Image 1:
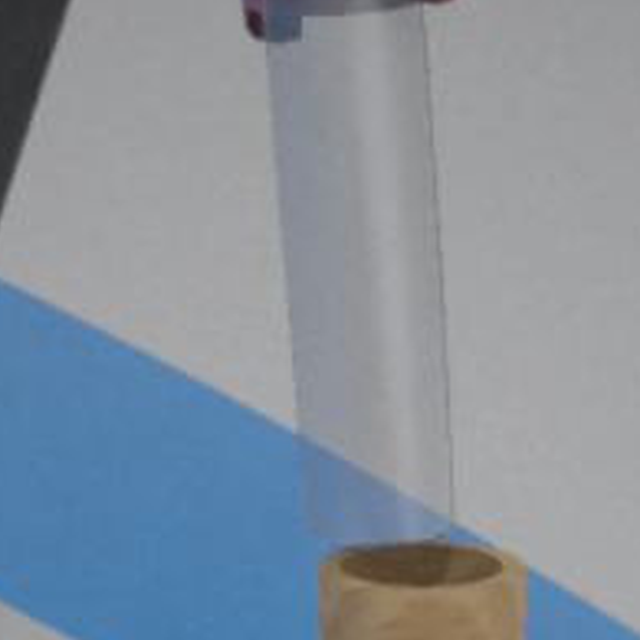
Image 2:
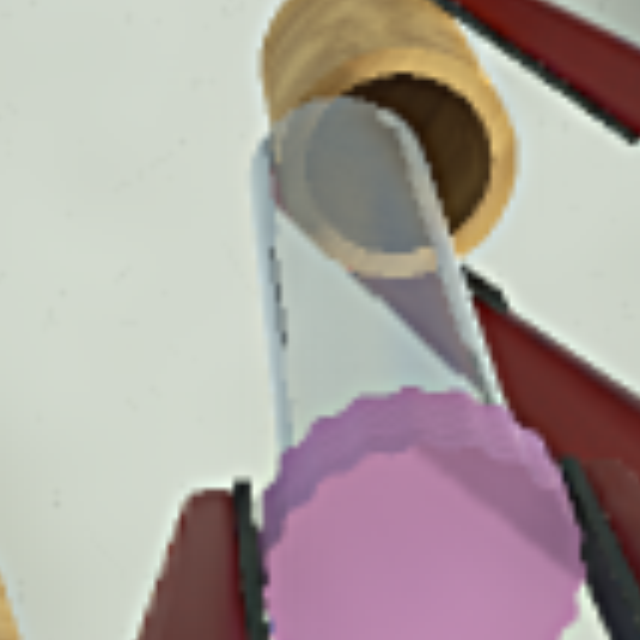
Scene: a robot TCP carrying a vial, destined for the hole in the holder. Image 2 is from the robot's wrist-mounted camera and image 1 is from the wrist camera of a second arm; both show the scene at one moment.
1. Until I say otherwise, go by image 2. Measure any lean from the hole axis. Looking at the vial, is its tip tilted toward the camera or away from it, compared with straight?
toward
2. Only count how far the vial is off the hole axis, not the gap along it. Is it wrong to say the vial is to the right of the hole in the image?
Yes
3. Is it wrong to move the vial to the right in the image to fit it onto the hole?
No
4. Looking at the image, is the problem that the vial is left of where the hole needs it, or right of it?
It's left of it.
